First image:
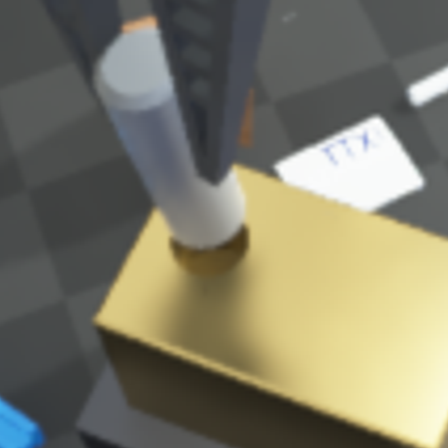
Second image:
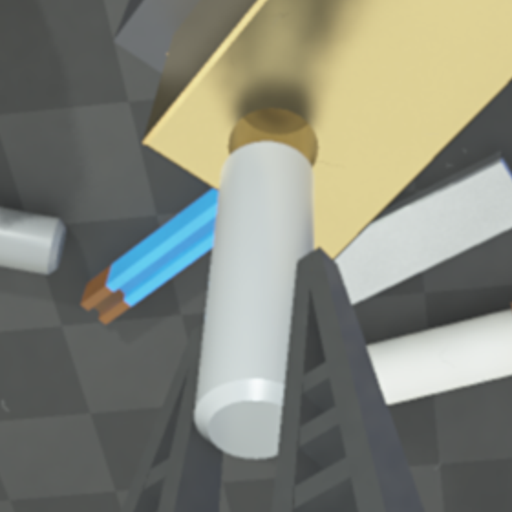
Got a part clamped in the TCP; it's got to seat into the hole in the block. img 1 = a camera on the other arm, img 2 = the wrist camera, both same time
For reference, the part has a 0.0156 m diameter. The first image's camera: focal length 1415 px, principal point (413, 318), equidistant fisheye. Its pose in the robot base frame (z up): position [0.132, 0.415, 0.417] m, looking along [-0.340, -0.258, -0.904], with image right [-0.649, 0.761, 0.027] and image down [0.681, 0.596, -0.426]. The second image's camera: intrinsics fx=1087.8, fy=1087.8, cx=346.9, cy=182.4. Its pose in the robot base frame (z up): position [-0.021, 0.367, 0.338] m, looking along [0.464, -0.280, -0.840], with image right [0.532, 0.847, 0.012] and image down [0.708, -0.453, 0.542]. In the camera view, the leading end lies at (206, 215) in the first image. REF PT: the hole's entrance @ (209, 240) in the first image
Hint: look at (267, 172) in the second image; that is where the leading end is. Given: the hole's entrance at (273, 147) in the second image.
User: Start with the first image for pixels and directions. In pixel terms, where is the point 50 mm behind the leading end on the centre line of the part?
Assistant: (143, 73)

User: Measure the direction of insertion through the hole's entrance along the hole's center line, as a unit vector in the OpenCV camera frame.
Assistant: [-0.03, 0.43, 0.90]

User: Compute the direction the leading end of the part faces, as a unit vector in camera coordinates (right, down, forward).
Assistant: [0.07, 0.38, 0.92]

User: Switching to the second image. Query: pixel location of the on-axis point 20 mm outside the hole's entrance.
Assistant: (267, 212)

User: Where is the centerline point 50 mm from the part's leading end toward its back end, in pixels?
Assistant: (255, 410)

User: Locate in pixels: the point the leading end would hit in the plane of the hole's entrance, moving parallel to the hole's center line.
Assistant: (270, 145)

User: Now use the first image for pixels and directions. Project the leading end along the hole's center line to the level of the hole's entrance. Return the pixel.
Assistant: (211, 237)

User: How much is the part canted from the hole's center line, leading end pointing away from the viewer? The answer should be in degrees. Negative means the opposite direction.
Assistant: +1

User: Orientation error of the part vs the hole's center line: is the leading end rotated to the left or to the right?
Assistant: Right

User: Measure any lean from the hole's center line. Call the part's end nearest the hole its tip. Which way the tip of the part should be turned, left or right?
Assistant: It should be turned to the left.

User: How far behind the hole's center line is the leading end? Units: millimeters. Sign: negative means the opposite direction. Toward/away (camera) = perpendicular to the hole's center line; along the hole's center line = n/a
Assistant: +0.5
